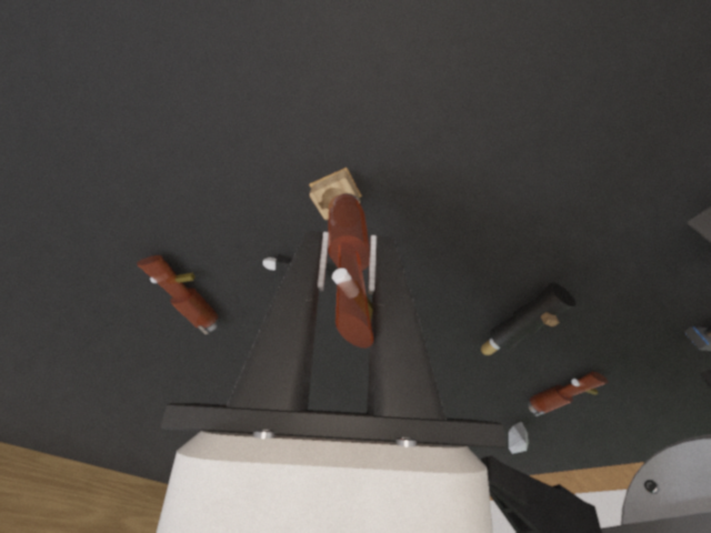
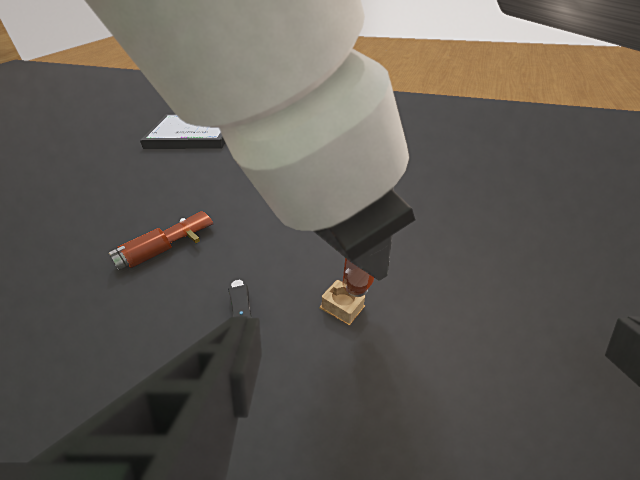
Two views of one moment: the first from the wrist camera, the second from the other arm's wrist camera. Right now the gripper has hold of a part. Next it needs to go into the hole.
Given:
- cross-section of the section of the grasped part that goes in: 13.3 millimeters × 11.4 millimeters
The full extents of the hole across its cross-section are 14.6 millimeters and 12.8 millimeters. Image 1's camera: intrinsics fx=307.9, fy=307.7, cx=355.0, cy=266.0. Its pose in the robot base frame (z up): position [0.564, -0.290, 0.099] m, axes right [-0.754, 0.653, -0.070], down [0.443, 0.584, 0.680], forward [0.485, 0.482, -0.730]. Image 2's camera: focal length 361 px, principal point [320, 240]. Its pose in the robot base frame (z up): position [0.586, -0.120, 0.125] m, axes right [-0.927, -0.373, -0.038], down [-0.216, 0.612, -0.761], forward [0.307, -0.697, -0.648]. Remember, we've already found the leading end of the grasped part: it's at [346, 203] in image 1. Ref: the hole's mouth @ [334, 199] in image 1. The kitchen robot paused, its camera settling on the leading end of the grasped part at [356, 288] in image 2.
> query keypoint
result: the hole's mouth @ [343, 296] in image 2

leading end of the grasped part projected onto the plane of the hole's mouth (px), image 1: [346, 192]
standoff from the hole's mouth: 10.6 mm
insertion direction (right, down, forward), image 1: [0.00, -0.66, 0.75]
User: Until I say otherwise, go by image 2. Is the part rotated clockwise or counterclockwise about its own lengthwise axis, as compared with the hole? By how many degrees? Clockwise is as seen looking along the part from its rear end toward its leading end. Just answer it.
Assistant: 1° clockwise
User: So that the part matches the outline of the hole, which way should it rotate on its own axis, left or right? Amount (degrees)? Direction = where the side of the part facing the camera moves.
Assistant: 1° right
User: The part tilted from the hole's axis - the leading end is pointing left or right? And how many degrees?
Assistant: 1° left
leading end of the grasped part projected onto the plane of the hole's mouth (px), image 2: [355, 301]
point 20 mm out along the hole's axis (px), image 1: [332, 223]
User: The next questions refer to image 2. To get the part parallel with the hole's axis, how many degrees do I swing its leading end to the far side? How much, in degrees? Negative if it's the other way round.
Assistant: -4
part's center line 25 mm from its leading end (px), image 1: [348, 239]
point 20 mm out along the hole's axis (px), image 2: [346, 271]
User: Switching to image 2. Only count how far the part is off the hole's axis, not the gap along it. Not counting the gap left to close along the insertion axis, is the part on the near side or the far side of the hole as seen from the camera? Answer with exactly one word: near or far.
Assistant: near
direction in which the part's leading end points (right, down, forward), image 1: [-0.06, -0.68, 0.73]
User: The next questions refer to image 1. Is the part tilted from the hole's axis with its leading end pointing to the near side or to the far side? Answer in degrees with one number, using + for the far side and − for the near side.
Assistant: -2
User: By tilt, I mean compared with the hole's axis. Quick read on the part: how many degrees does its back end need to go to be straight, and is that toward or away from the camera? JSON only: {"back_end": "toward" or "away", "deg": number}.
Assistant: {"back_end": "toward", "deg": 2}
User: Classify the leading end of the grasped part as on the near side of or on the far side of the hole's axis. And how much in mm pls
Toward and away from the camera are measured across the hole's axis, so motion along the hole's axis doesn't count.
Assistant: 4.5 mm to the near side
